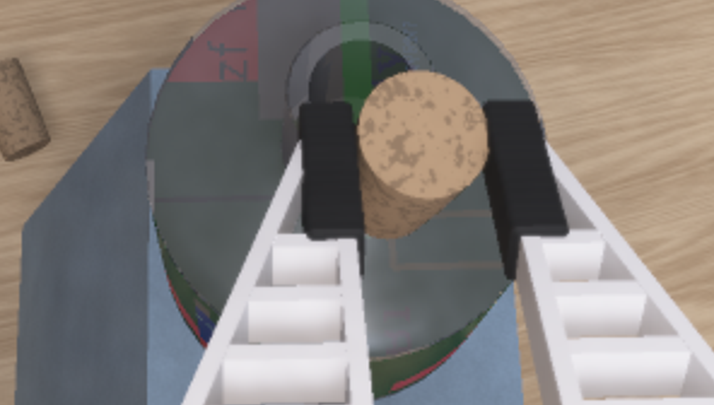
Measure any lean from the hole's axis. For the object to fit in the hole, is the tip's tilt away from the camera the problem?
No
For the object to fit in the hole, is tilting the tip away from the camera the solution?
Yes
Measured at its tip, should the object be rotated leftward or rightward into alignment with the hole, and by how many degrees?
Rightward, 5.6°
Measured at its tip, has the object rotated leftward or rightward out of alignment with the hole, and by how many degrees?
Leftward, 5.6°
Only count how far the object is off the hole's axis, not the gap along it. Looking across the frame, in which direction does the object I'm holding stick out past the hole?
To the right.
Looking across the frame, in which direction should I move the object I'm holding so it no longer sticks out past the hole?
To the left.
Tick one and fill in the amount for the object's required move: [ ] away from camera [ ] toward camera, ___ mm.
Away from camera, 13.4 mm
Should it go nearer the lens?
No
